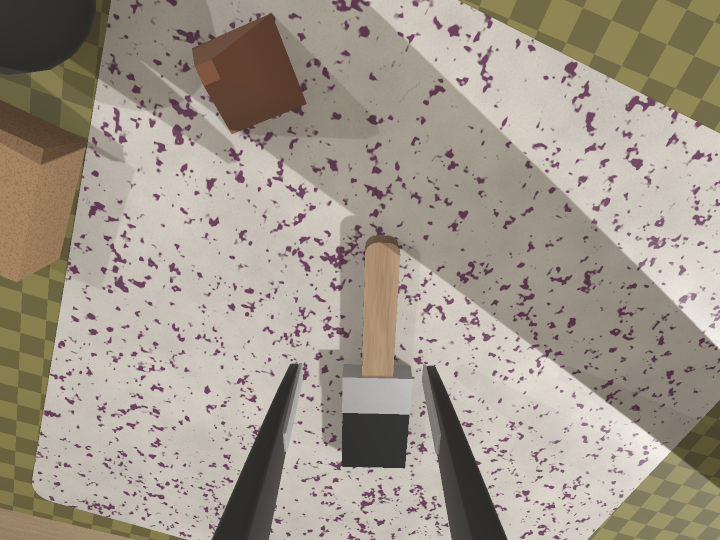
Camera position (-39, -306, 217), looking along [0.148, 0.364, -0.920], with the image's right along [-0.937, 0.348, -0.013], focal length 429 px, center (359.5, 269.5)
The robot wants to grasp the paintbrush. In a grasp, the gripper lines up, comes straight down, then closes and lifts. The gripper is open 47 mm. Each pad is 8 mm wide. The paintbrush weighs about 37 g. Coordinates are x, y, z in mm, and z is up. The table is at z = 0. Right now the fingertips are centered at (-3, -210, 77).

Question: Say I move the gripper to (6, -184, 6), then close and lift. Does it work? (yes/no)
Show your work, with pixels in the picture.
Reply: Open fingertips: (324, 334) and (406, 335)
Their height above the table: 6 mm
Way in: clear.
The fingers overlap it by 6 mm from their tips.
Width at the pads: 18 mm
Once gripped, the pads press on it about 5° from head-on.
Weight: about 37 g
Center of mass: (376, 379), 30 mm horizontally from the middle of where it's gripped
The pads can hold that.
Answer: yes
